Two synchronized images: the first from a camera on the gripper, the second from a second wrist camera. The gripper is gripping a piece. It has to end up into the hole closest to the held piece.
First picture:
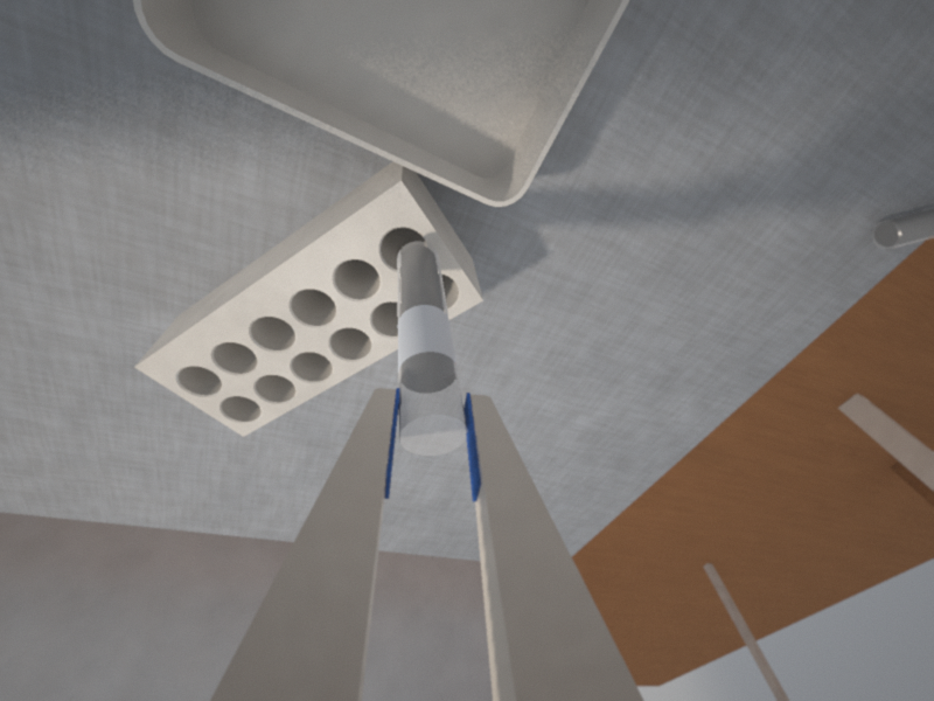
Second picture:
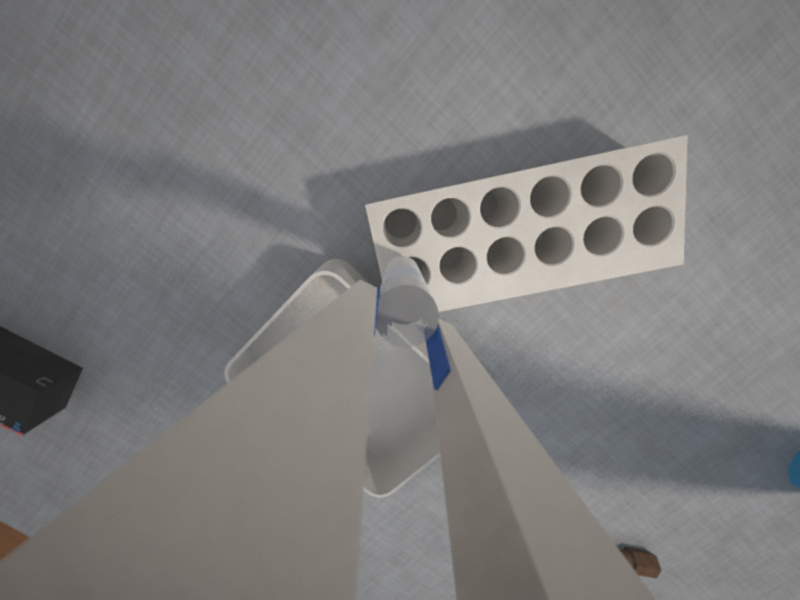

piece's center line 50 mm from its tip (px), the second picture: (403, 286)
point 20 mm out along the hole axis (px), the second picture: (412, 283)
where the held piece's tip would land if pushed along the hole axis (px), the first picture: (418, 252)
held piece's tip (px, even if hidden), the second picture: (402, 272)
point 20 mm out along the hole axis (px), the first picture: (403, 269)
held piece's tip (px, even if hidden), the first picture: (418, 259)
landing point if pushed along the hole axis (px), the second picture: (401, 269)
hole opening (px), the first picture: (404, 250)

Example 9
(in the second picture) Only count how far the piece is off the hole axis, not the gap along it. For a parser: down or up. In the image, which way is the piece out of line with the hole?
up

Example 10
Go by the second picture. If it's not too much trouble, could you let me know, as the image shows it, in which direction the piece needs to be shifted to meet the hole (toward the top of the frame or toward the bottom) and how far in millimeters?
Toward the bottom of the frame, 3.4 mm

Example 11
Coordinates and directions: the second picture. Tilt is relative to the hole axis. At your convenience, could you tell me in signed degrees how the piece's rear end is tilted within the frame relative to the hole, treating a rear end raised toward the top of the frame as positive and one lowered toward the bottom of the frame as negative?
+4.9°

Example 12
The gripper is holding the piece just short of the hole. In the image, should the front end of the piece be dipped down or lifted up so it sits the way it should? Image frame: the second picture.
up
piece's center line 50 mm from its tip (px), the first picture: (423, 323)
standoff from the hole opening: 7.6 mm

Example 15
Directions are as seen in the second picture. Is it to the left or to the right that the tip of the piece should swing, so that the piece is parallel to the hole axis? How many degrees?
left, 0.3°
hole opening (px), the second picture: (411, 275)
